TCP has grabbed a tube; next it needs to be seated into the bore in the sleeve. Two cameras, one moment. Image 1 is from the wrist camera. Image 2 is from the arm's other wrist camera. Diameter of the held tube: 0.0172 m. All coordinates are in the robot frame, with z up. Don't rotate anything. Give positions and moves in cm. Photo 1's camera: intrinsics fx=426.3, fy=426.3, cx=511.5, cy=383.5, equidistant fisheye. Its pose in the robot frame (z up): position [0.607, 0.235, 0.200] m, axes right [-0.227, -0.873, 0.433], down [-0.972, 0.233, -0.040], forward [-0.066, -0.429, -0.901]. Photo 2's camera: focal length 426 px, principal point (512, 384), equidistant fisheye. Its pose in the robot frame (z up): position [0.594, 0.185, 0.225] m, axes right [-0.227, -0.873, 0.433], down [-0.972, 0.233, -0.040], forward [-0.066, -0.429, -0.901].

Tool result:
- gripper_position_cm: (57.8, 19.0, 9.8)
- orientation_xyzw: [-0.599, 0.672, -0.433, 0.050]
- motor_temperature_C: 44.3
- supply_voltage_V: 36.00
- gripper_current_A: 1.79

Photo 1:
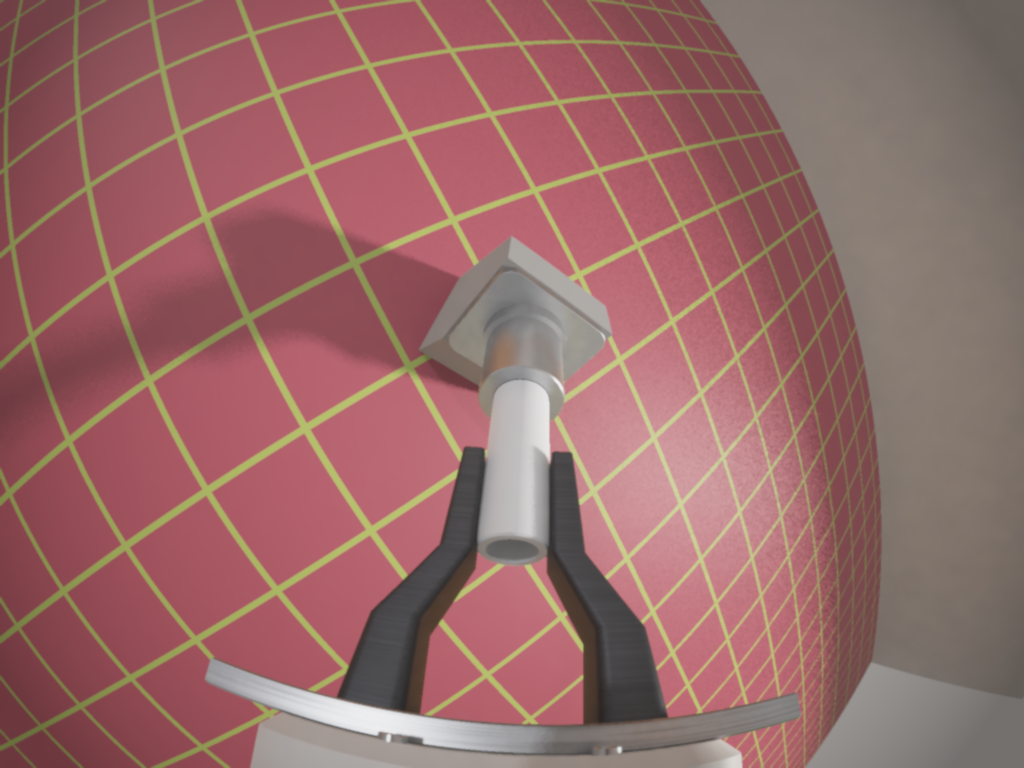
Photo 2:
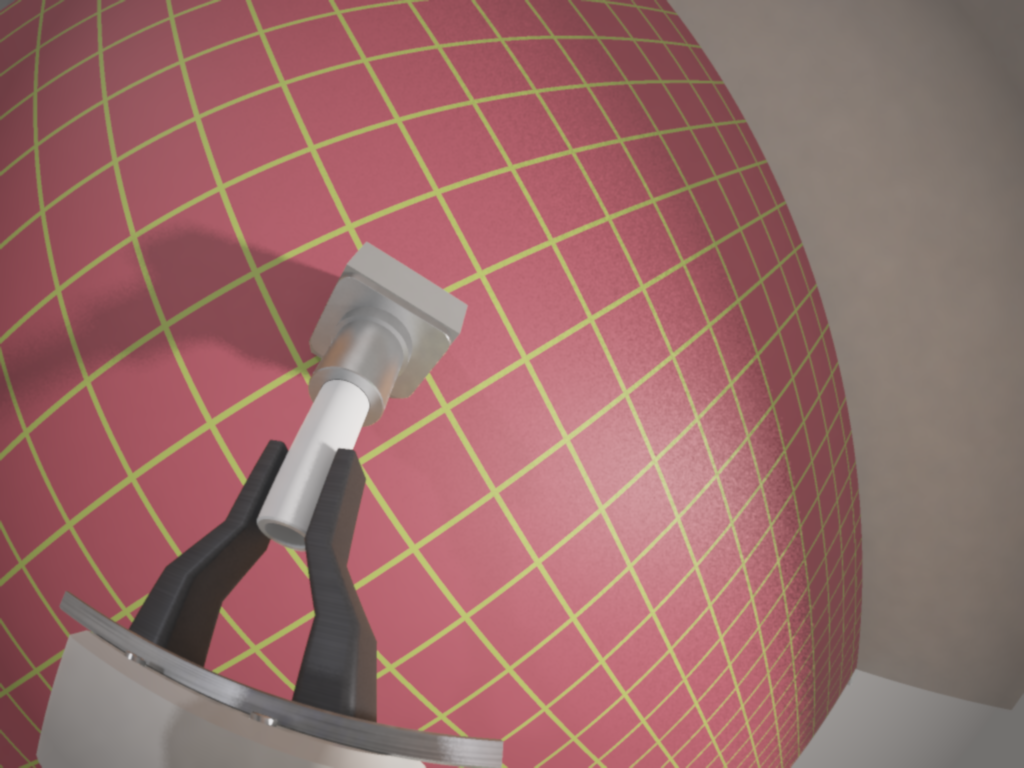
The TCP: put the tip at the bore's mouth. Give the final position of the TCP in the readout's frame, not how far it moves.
(57.8, 19.0, 9.8)
